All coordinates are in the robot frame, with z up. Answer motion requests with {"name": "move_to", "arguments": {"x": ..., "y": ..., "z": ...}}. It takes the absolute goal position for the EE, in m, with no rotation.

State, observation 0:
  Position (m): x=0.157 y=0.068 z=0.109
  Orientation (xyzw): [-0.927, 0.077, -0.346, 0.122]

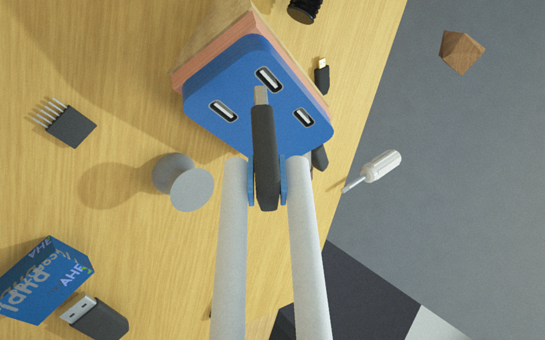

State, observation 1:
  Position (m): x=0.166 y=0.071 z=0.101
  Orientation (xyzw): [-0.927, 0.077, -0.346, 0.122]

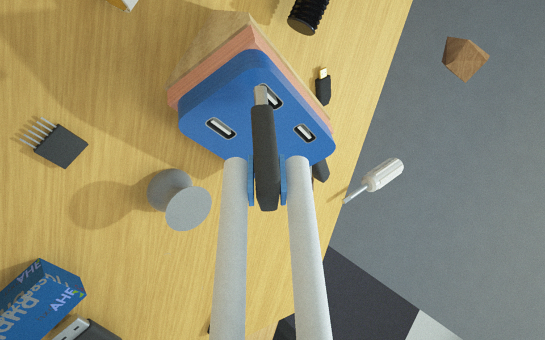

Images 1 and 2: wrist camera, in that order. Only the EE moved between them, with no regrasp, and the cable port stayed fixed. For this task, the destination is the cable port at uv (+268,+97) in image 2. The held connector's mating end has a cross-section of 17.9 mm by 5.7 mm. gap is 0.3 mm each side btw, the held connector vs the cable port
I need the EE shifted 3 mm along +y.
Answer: {"name": "move_to", "arguments": {"x": 0.166, "y": 0.074, "z": 0.101}}
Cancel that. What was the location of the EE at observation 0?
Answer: x=0.157 y=0.068 z=0.109
